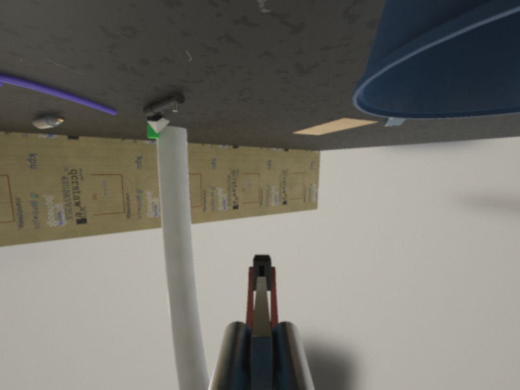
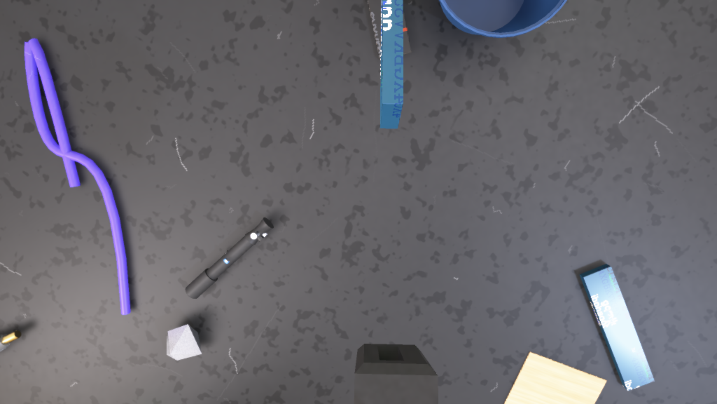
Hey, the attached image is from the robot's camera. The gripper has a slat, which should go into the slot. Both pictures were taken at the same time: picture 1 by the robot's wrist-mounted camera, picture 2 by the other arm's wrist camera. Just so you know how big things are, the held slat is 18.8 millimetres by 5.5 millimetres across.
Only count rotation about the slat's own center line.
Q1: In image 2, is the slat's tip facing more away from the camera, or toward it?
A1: toward
